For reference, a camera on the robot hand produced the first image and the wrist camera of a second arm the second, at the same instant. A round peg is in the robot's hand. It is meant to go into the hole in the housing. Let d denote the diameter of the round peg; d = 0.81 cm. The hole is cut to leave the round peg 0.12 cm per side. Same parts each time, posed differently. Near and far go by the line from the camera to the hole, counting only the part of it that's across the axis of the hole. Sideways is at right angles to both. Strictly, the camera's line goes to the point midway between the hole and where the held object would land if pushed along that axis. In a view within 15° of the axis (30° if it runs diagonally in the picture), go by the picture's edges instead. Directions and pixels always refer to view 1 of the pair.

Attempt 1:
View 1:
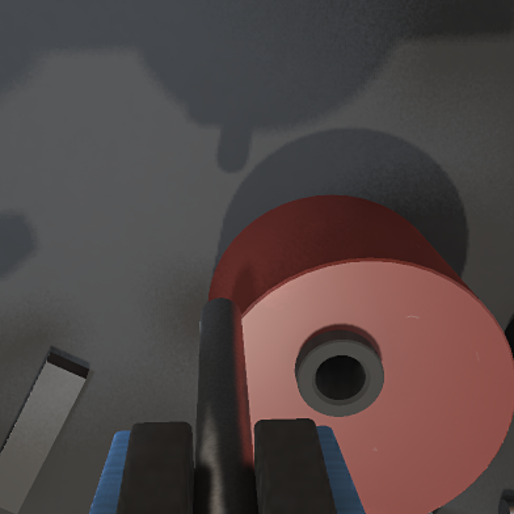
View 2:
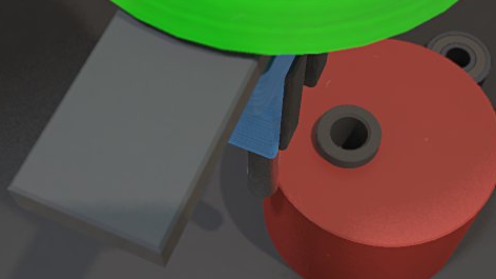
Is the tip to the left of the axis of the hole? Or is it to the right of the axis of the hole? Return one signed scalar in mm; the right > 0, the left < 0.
-21.2
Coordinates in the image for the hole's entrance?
(341, 379)

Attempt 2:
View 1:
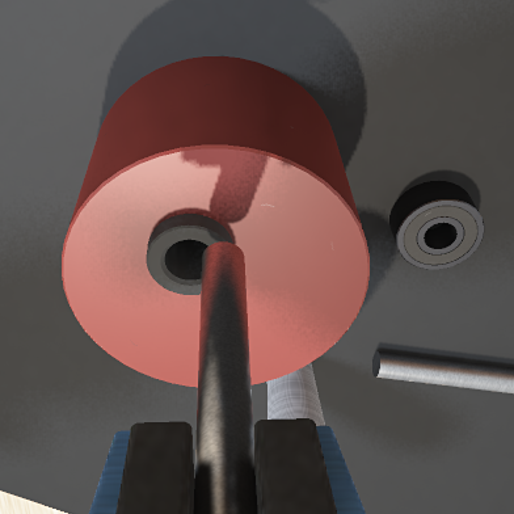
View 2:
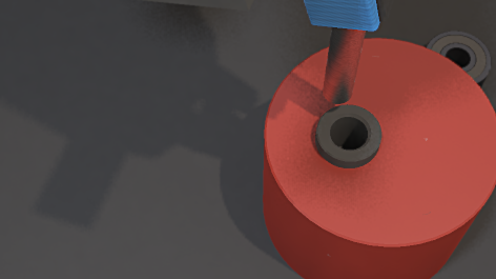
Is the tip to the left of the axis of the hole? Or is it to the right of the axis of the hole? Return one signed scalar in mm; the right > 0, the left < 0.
6.6
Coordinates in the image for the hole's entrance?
(189, 262)

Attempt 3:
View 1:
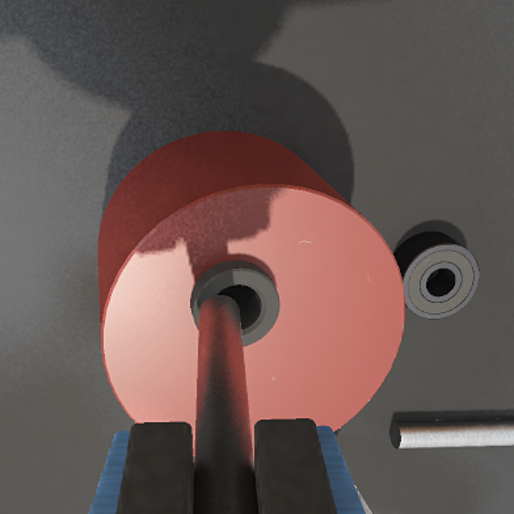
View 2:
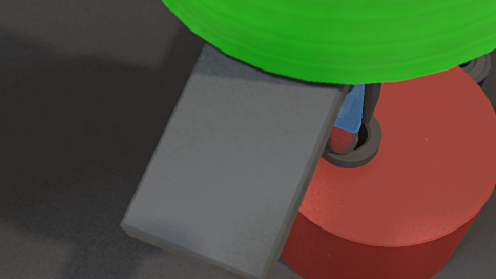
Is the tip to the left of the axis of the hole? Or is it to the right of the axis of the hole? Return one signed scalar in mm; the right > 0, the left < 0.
-3.6
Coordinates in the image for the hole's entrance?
(237, 309)

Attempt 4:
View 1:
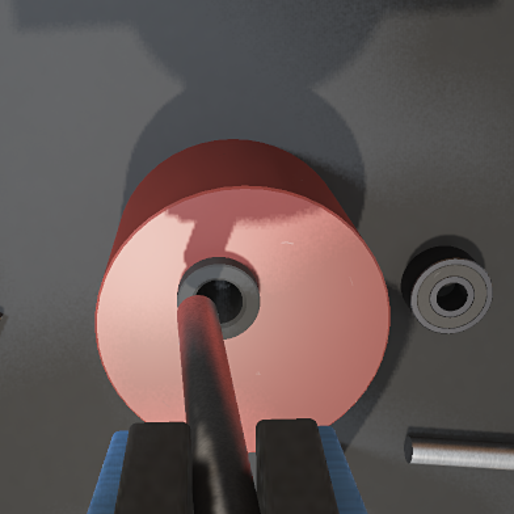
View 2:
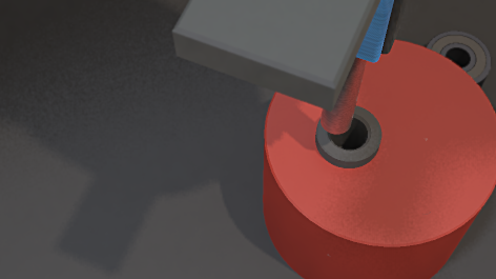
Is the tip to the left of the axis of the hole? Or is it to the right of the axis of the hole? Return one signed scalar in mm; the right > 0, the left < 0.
-4.6
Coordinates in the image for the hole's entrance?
(218, 303)

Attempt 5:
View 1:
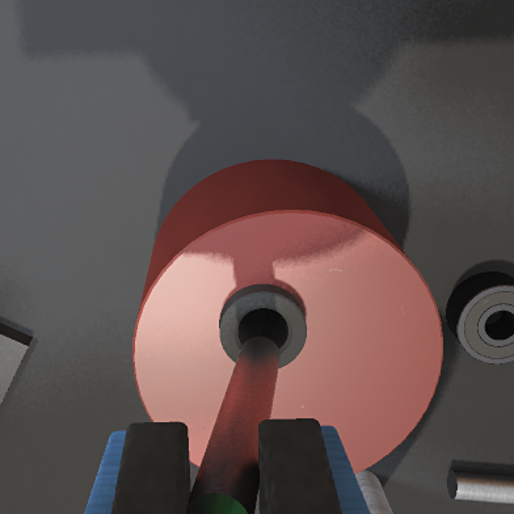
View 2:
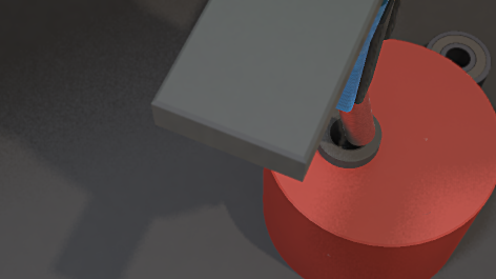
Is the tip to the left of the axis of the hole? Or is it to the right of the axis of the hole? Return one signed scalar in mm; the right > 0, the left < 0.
-1.4
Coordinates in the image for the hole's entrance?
(263, 333)

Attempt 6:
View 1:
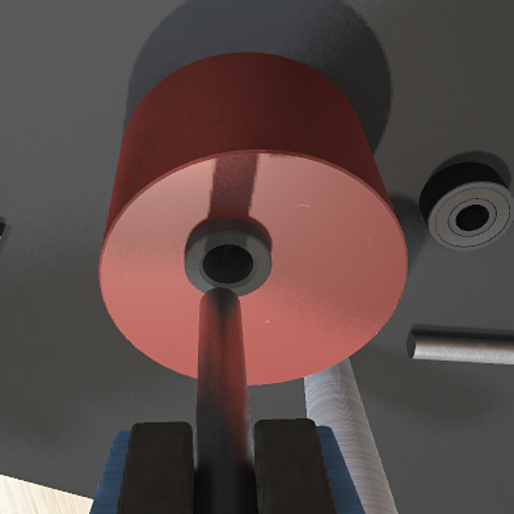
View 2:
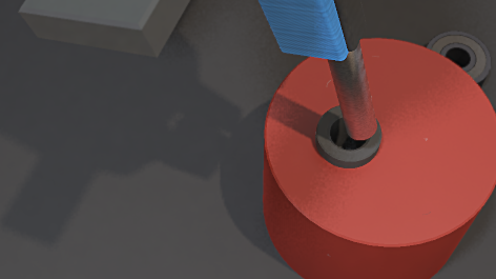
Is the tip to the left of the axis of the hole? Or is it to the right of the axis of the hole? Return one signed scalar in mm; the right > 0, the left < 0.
-2.0
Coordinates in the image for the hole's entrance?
(228, 266)
